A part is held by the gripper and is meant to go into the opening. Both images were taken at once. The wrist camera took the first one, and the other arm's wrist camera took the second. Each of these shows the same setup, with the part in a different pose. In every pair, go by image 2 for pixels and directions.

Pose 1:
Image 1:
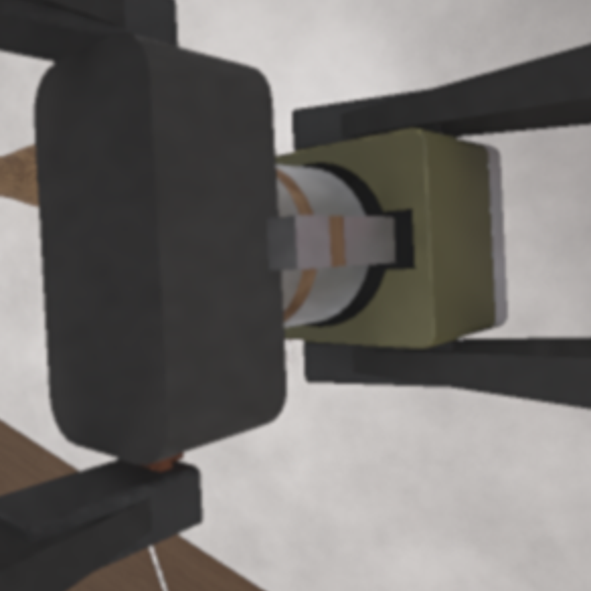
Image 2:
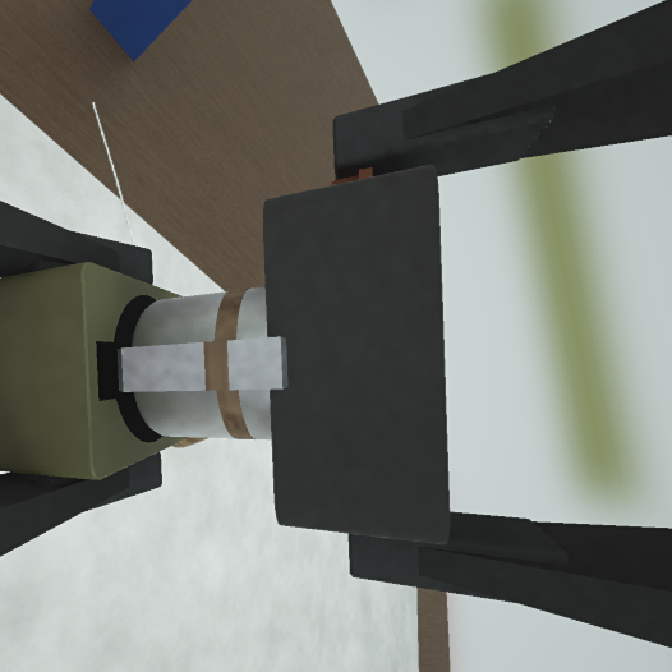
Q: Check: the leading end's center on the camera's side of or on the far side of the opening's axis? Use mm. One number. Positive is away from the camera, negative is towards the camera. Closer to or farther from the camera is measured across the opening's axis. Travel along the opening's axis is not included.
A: 0
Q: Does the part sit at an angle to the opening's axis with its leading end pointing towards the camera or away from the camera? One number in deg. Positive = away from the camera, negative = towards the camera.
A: 0
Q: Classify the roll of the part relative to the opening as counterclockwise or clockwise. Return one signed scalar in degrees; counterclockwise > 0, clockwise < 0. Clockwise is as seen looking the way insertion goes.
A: 0
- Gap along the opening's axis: 3 mm

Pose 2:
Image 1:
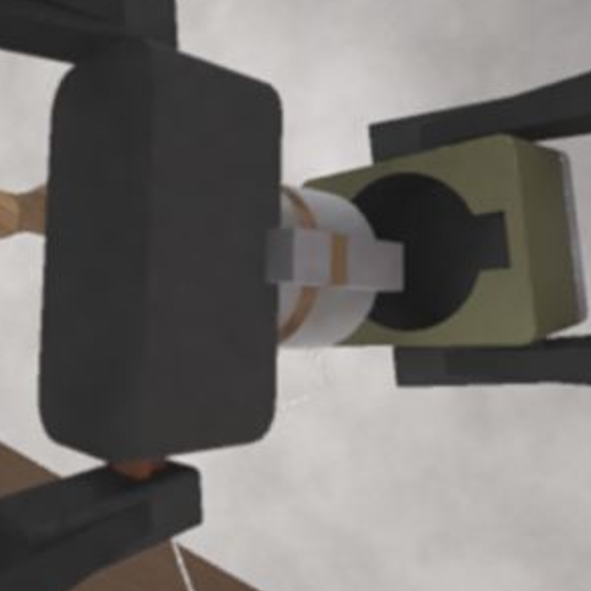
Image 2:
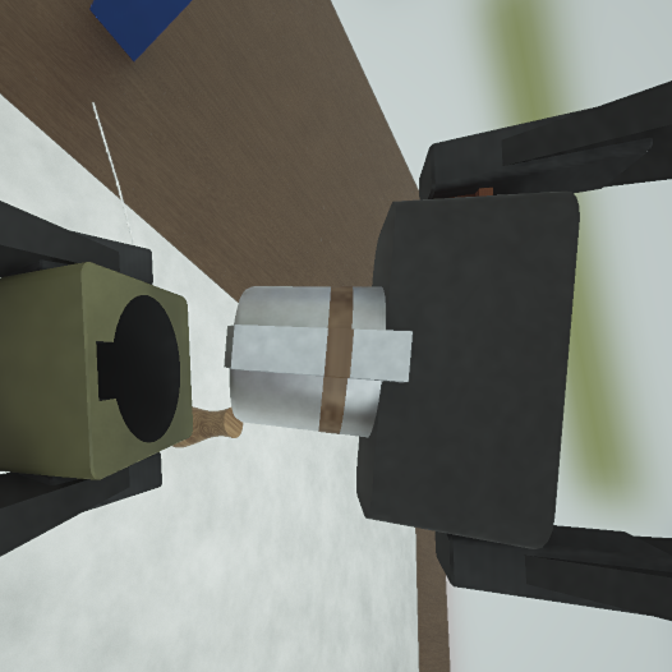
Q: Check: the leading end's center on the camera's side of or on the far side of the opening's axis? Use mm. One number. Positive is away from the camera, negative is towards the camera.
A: 8
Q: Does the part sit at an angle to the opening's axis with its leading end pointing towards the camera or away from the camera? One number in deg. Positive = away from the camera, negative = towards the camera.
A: -4
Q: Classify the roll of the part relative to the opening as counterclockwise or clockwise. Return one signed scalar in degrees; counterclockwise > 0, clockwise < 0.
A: -4
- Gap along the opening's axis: 19 mm
